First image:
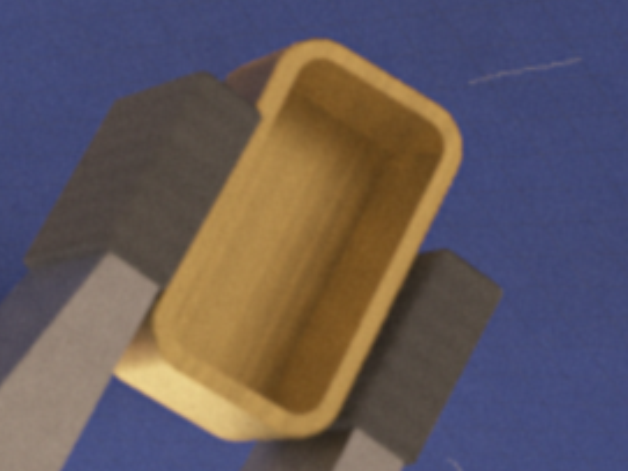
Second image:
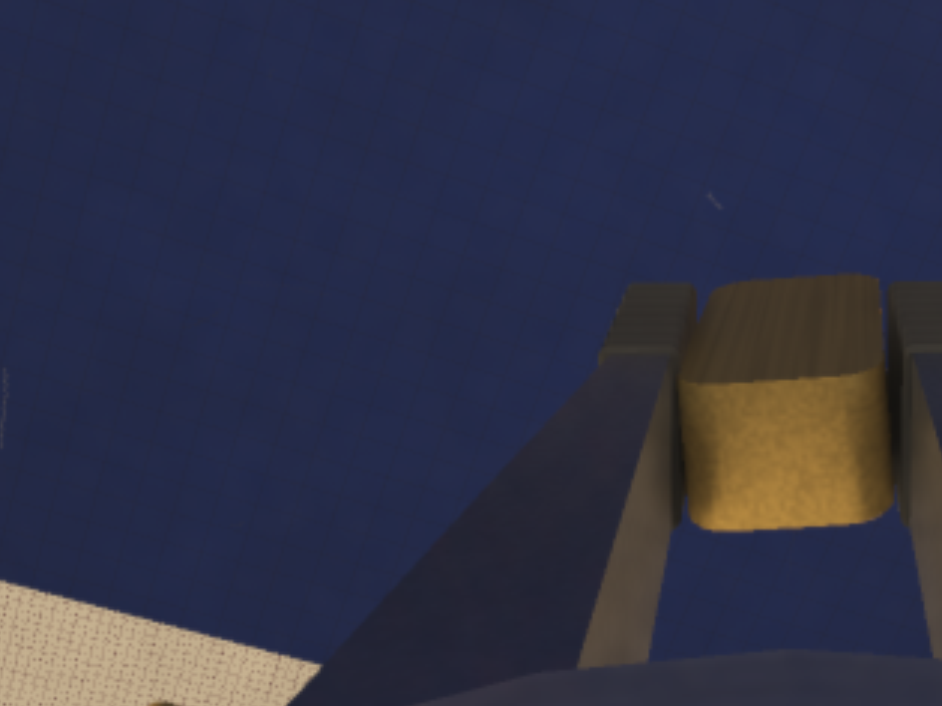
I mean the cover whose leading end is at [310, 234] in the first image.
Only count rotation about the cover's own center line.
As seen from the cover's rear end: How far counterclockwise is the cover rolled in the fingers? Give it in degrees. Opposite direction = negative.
-3

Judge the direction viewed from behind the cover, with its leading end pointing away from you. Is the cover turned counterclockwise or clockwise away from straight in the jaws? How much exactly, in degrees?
clockwise, 3 degrees
